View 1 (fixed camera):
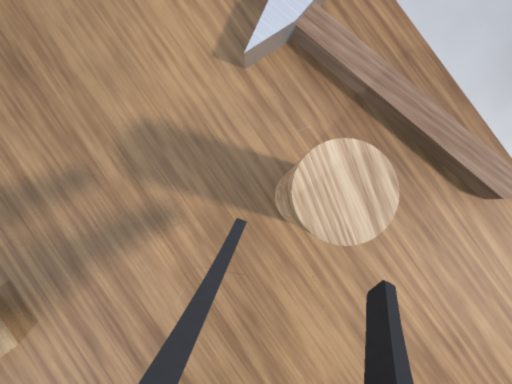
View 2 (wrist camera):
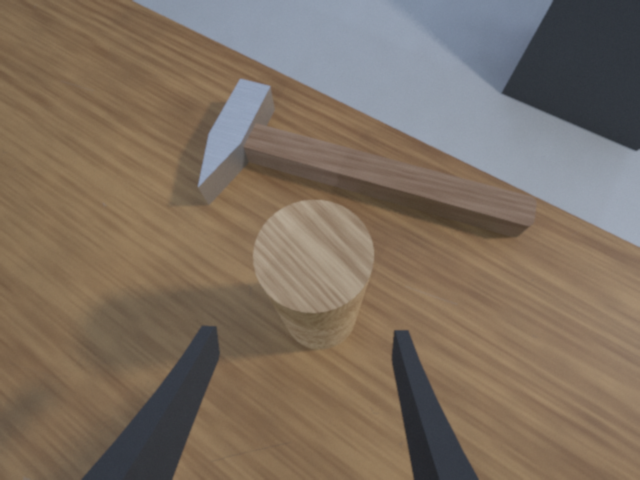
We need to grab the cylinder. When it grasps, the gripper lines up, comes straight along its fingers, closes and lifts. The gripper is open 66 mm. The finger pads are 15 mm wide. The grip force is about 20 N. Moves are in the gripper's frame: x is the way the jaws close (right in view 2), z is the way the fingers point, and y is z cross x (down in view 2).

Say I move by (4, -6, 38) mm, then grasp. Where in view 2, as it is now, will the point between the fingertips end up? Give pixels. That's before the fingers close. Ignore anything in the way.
(319, 279)

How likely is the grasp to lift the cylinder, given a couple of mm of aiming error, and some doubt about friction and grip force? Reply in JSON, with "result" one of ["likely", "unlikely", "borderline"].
{"result": "likely"}

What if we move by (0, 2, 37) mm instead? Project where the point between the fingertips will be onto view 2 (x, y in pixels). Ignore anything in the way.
(310, 297)

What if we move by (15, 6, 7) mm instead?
(344, 343)

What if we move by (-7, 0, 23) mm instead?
(293, 307)

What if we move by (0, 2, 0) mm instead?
(304, 345)
